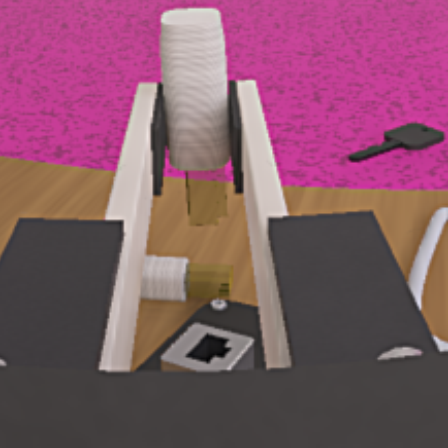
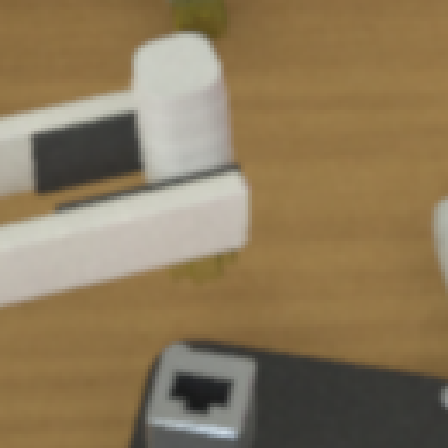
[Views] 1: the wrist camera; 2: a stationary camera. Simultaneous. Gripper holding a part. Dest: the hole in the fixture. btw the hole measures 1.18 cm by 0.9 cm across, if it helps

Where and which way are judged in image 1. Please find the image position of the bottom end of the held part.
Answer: [203, 213]

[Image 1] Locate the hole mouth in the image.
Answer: [207, 348]

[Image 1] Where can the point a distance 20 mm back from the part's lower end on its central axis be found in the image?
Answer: [198, 138]

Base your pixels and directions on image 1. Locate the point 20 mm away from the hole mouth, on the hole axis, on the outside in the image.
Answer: [205, 285]

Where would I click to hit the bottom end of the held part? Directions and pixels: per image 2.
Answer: [199, 259]

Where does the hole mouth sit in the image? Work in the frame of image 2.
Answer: [201, 389]

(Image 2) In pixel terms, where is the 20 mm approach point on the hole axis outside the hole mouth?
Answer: [200, 328]

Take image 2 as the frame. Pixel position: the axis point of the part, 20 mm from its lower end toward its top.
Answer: [190, 185]

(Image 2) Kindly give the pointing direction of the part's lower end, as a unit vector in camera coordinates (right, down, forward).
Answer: [0.03, 0.63, 0.78]

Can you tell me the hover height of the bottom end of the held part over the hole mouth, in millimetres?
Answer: 40.6

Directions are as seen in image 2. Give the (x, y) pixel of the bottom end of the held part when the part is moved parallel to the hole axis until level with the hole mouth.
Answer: [201, 389]

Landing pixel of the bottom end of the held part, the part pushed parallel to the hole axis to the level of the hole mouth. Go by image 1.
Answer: [208, 347]

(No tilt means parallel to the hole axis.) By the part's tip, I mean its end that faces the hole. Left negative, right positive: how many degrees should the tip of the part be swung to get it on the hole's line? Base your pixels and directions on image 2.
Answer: -3°

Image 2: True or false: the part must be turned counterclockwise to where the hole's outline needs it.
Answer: False

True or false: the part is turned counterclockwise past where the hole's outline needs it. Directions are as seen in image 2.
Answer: True
